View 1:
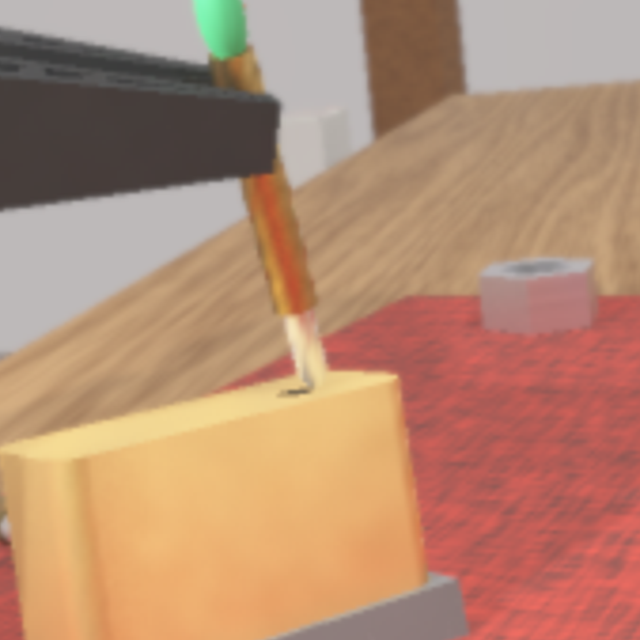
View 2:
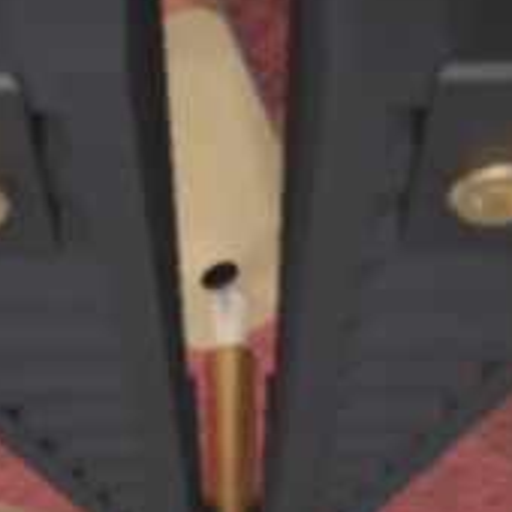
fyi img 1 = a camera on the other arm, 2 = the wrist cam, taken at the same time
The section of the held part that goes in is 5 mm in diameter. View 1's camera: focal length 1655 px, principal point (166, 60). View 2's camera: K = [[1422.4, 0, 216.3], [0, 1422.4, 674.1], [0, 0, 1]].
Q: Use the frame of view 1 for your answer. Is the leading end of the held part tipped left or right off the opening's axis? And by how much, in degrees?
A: 5 deg right
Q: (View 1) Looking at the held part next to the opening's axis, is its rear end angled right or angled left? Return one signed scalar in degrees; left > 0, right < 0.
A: 5
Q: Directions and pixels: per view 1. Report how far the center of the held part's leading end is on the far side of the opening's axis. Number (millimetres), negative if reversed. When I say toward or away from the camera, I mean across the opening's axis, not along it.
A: 2
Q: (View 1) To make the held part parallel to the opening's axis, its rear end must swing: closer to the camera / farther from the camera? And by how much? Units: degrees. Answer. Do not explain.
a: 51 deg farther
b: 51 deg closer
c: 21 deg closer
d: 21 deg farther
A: d
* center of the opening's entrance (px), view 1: (294, 392)
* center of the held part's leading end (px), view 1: (316, 383)
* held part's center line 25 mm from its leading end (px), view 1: (281, 249)
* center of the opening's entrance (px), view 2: (219, 275)
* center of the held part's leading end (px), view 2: (229, 294)
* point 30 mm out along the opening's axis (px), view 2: (288, 433)
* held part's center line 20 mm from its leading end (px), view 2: (231, 387)
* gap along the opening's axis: 1 mm
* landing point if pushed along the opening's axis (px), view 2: (228, 291)
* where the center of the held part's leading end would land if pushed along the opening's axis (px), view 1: (316, 387)
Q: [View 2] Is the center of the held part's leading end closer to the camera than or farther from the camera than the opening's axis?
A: farther
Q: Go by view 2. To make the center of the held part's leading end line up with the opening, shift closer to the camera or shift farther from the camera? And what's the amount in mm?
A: 4 mm closer
